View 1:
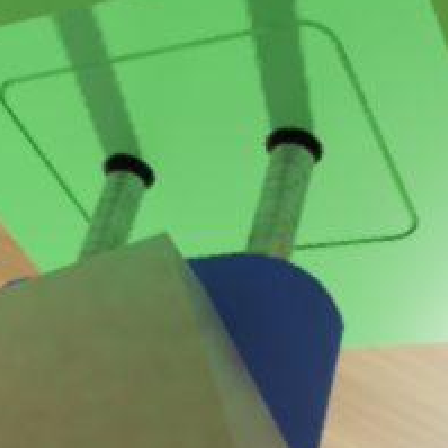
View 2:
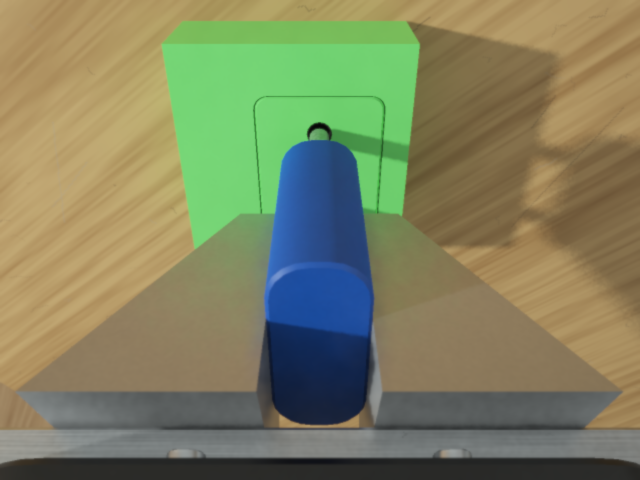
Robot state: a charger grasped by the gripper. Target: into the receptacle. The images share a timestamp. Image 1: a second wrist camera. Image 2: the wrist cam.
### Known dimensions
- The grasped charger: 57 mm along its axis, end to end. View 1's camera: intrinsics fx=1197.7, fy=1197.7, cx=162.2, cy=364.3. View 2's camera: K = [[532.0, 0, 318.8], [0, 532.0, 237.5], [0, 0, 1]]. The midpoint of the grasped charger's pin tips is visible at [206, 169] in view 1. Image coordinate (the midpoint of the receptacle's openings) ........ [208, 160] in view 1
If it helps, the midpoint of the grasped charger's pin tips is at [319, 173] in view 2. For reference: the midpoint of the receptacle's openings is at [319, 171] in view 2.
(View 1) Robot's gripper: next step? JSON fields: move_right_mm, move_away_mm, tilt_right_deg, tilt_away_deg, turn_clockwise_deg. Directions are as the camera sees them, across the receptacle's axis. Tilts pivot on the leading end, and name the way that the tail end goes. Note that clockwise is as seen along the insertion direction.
{"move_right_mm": -0.1, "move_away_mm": 0.0, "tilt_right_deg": -1, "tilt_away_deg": 0, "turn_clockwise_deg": 0}
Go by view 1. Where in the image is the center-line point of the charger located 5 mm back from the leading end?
[195, 206]
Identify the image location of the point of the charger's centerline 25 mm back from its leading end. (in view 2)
[319, 233]
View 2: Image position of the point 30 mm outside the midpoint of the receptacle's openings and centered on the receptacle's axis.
[319, 242]
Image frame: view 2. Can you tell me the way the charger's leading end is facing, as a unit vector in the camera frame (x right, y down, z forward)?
[0.00, -0.57, 0.82]
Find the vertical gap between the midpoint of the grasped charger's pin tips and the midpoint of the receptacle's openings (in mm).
1
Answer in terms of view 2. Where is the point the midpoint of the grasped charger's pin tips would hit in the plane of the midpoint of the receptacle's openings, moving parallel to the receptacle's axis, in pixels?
[319, 171]
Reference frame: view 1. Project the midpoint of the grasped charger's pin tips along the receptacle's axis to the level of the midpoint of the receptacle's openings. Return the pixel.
[209, 161]
